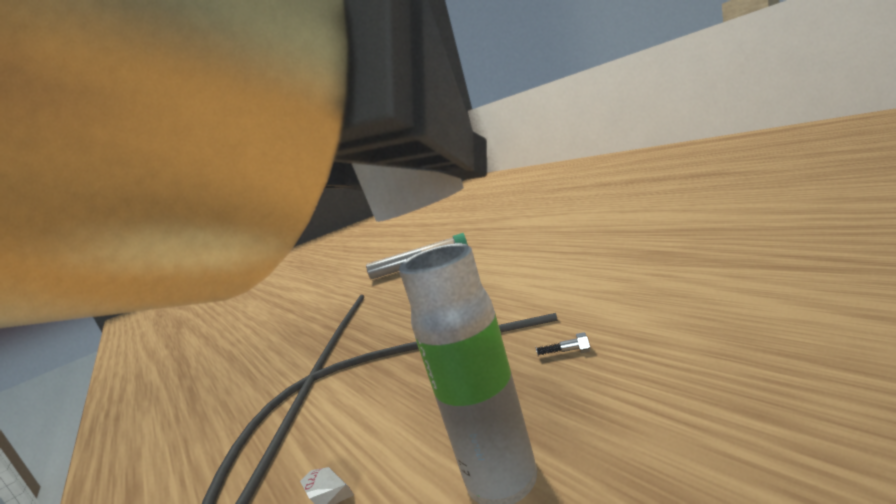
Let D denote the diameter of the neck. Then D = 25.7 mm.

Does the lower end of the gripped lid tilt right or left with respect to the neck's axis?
right
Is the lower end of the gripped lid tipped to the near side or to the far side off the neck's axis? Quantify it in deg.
near side, 3 degrees
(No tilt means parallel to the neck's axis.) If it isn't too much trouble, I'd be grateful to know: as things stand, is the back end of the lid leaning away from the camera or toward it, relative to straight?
Away
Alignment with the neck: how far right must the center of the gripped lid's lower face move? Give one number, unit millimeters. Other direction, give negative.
-0.5
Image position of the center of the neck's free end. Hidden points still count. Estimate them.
(434, 256)
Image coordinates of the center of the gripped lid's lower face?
(420, 204)
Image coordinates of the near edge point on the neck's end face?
(437, 267)
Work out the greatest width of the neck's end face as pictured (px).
73 px
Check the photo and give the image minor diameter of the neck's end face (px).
20 px
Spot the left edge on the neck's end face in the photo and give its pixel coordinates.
(399, 267)
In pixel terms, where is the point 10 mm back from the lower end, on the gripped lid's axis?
(408, 175)
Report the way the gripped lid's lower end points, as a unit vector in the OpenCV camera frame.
[0.35, 0.91, 0.22]
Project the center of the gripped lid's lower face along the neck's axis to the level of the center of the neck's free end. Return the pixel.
(435, 253)
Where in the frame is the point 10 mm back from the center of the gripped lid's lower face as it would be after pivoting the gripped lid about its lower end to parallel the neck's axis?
(411, 175)
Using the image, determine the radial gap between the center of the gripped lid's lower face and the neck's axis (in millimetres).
4.0 mm
